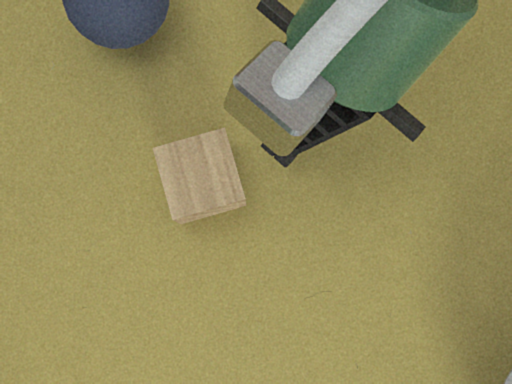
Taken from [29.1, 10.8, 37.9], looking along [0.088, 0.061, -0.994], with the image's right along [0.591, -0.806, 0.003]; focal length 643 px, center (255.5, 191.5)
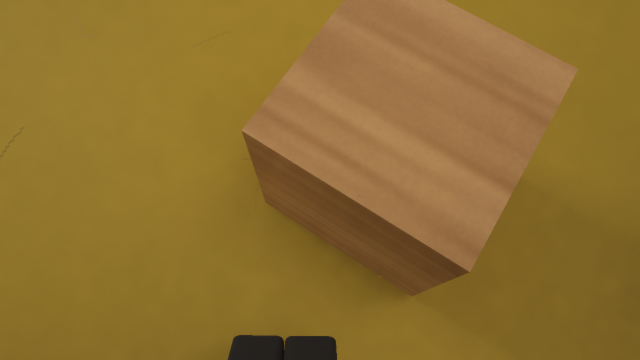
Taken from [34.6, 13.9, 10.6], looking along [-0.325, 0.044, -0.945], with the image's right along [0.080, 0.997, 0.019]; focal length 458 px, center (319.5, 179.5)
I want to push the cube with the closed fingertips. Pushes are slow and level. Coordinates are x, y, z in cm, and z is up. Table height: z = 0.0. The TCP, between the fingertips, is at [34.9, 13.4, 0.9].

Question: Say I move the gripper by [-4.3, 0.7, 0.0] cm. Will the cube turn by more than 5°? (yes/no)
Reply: yes

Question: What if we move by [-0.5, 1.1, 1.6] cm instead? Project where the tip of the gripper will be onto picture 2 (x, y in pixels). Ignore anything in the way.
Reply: [344, 324]
